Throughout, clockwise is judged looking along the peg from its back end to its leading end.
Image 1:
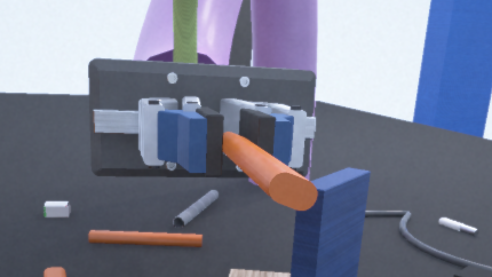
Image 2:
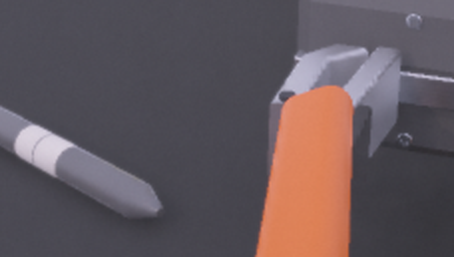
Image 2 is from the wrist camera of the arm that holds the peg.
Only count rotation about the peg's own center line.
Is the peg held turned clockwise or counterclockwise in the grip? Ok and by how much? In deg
counterclockwise, 20°
